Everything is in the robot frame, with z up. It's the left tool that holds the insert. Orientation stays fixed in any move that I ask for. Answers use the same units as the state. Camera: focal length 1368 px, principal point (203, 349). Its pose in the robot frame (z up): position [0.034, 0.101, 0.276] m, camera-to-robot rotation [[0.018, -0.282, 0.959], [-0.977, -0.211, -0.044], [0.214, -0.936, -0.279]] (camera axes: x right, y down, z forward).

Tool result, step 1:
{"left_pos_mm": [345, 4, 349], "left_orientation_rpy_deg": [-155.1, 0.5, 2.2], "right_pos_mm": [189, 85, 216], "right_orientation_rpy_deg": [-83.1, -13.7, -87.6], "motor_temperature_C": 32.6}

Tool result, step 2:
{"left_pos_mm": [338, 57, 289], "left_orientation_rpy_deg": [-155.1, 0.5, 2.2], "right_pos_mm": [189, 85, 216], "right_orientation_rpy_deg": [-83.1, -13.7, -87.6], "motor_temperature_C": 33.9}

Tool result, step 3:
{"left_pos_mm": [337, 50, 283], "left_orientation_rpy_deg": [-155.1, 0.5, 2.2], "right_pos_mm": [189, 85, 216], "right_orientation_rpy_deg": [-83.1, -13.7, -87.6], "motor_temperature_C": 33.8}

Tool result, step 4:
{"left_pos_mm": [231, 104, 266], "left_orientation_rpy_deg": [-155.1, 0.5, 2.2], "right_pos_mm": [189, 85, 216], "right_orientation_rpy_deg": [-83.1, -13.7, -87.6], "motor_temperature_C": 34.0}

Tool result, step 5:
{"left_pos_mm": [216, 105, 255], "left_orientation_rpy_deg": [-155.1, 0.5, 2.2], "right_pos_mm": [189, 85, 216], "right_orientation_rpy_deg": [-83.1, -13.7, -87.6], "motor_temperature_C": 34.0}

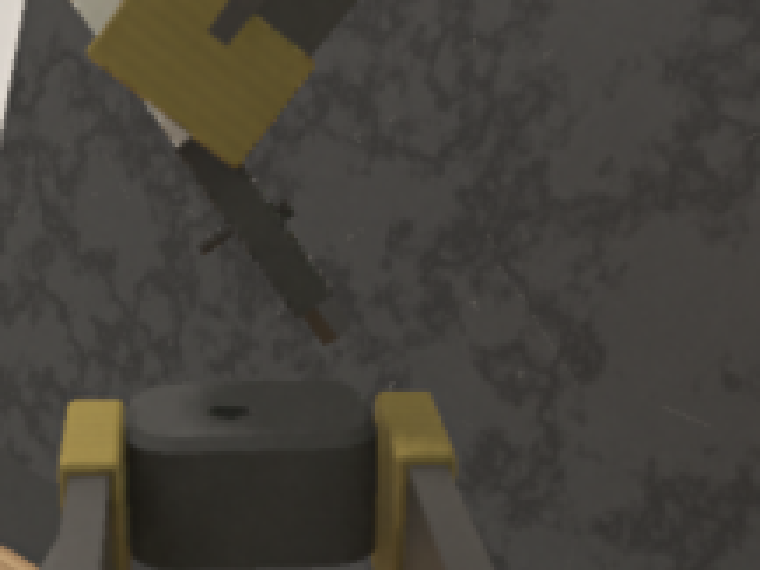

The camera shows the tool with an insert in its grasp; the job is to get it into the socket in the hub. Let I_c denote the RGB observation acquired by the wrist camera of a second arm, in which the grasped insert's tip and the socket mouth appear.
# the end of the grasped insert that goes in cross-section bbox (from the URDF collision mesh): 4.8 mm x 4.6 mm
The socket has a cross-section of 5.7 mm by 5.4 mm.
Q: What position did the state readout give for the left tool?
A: [216, 105, 255]
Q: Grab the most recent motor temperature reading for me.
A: 34.0 C
